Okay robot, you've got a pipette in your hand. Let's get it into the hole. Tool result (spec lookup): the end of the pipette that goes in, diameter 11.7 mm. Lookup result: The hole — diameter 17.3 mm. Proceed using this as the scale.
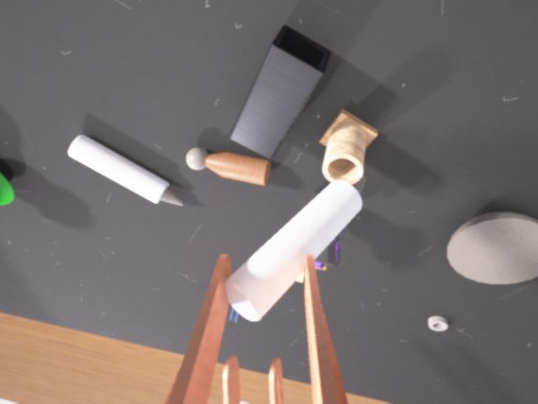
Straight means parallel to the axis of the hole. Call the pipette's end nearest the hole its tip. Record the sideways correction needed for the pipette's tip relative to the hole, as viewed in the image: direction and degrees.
Left, 26.3°

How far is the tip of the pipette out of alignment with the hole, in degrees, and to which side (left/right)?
26.3 degrees, right

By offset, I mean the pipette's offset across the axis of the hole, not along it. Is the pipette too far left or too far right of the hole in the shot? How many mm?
Right, 12 mm

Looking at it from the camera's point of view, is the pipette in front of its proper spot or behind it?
front
